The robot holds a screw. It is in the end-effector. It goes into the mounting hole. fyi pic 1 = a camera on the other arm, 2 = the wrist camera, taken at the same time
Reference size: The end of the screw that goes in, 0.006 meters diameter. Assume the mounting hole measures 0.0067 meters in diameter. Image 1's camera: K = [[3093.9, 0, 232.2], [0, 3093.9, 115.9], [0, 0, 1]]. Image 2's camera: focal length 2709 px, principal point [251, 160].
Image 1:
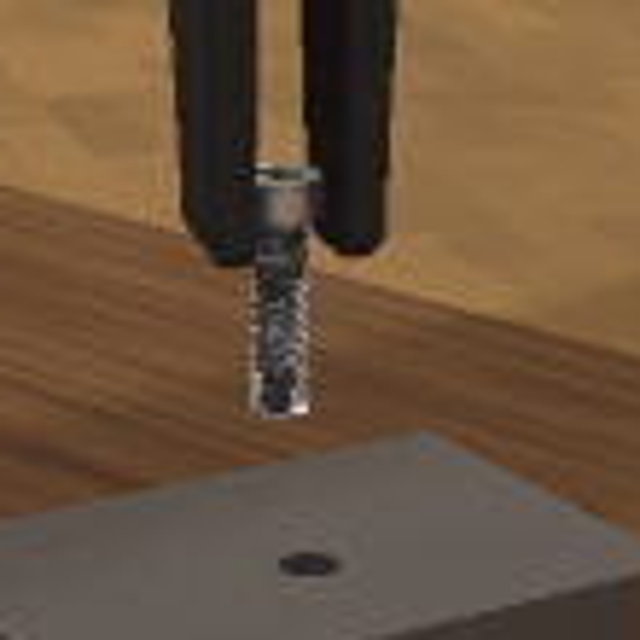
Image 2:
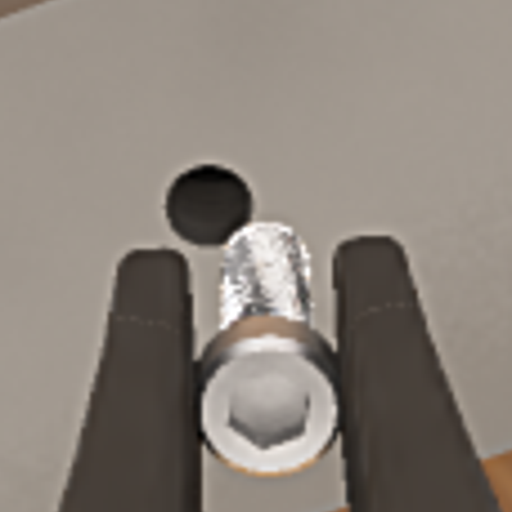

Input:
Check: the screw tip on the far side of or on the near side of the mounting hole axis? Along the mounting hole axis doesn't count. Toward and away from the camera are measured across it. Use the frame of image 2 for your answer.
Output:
Near side
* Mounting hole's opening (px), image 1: [309, 564]
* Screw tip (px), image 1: [277, 408]
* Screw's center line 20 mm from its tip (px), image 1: [279, 220]
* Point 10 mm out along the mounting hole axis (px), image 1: [310, 475]
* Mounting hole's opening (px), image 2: [209, 206]
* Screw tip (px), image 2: [265, 260]
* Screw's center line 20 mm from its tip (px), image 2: [268, 378]
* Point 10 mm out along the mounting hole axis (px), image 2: [207, 254]
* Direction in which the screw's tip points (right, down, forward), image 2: [0.00, -0.33, 0.94]
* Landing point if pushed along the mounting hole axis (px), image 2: [263, 171]
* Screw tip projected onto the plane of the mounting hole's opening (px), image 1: [276, 577]
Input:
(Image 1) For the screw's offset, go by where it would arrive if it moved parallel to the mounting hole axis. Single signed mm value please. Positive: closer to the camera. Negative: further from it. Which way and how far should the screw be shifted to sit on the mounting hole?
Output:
-3.7
